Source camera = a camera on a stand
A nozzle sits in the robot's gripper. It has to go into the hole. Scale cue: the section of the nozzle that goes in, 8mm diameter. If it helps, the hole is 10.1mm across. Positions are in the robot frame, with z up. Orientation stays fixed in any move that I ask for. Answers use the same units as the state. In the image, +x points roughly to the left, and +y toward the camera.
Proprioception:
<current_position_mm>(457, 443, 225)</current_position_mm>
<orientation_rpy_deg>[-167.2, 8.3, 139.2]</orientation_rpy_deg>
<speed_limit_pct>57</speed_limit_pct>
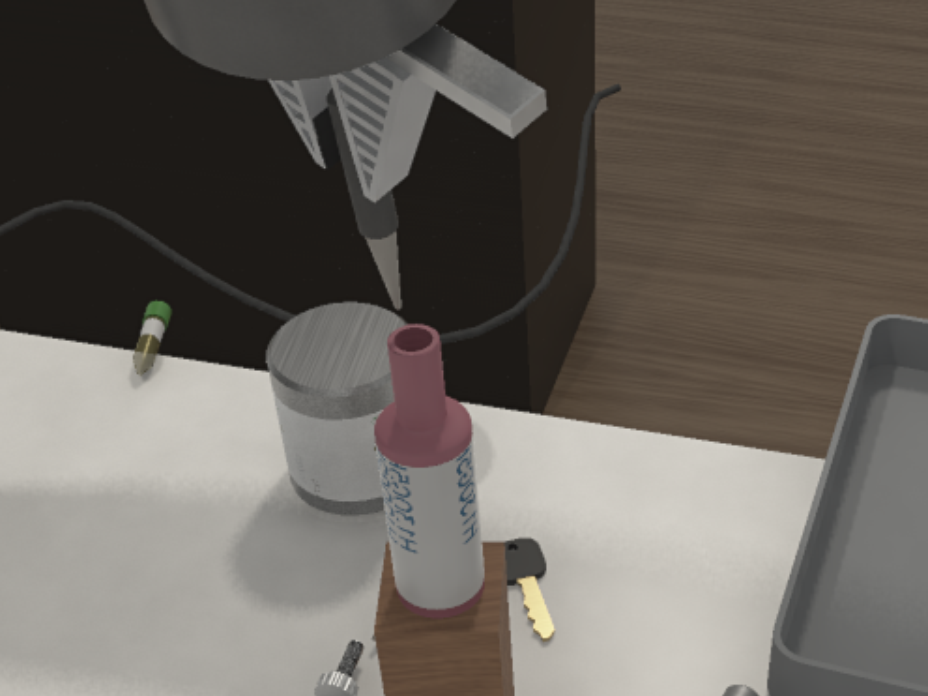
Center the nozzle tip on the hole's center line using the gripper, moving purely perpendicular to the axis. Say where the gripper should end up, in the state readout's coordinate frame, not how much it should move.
(453, 448, 225)
